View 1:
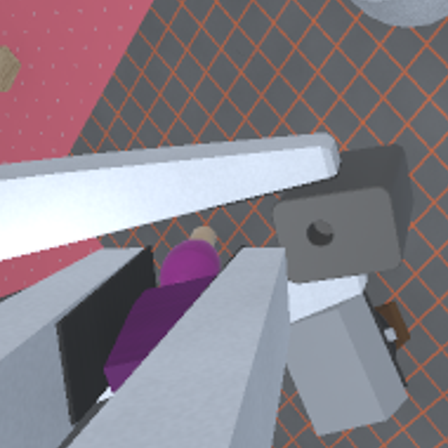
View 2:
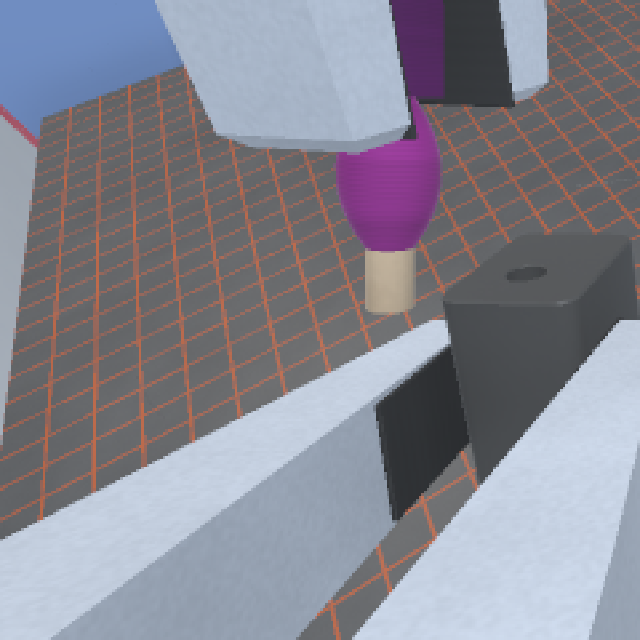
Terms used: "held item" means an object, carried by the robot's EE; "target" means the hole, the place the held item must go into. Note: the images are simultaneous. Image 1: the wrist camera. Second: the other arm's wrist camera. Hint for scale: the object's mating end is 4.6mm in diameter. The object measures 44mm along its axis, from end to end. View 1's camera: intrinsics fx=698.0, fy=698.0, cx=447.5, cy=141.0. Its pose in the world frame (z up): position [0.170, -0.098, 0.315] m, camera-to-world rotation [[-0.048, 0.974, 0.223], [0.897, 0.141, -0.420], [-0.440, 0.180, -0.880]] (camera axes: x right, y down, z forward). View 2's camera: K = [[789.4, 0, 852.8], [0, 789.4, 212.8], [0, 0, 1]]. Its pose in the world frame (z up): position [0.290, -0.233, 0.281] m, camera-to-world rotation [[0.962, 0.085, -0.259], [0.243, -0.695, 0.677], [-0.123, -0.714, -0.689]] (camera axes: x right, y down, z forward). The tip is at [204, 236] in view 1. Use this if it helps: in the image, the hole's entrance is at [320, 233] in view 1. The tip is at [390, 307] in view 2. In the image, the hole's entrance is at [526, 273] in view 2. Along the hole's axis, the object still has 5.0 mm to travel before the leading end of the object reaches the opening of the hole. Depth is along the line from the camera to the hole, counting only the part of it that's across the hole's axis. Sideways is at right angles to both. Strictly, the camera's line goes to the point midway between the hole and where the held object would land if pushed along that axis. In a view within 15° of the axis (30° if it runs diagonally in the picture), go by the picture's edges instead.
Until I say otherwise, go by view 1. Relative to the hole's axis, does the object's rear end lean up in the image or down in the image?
down
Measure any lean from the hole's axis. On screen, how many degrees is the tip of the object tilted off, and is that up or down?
3.3°, up
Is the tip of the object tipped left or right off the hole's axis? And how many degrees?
11.2 degrees left
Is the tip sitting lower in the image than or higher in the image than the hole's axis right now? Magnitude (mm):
1 mm higher
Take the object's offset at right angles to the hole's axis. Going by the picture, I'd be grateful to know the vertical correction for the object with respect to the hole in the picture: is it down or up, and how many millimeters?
Down, 1 mm
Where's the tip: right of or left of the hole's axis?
left
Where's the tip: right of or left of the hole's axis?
left
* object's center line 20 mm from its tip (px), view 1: [185, 285]
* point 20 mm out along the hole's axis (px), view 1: [297, 275]
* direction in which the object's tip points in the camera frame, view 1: [-0.18, -0.27, 0.94]
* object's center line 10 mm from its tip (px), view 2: [390, 216]
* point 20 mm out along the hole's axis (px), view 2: [503, 127]
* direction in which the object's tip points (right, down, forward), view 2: [-0.09, 0.98, 0.16]
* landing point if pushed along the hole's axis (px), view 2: [399, 348]
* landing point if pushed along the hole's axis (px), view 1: [212, 227]
